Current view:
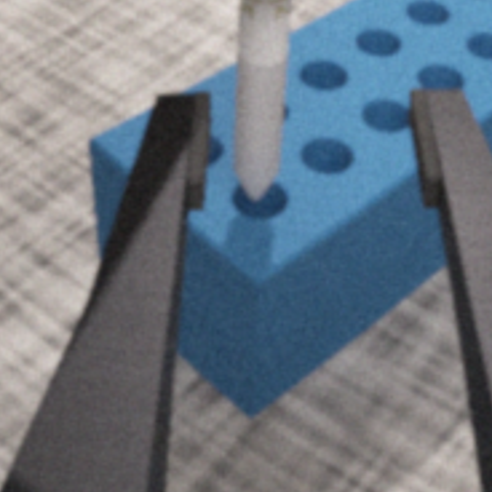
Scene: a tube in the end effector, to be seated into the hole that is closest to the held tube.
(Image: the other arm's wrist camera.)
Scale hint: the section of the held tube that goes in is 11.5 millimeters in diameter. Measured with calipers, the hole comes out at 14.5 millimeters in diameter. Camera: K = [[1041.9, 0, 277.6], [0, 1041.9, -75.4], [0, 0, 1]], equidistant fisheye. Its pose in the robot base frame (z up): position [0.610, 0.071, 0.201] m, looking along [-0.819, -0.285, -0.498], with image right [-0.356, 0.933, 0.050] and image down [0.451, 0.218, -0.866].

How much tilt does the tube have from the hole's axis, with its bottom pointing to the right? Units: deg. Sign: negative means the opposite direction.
0
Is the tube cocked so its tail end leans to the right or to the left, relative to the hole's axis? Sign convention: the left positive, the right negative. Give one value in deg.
0
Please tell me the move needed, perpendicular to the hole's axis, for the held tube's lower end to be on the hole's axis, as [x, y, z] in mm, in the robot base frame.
[-0.9, 1.1, 0.0]
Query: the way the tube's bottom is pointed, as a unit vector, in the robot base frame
[0.00, 0.00, -1.00]
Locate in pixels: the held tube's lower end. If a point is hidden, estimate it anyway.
(254, 196)
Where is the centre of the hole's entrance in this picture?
(260, 198)
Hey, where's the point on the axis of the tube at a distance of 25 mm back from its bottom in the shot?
(258, 122)
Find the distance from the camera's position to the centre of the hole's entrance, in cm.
26.8 cm
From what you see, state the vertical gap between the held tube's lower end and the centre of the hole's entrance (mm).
1.1
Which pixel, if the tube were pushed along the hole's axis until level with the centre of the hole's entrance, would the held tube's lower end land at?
(254, 199)
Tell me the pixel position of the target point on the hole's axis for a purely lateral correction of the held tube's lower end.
(260, 195)
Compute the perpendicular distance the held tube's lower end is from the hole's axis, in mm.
1.4
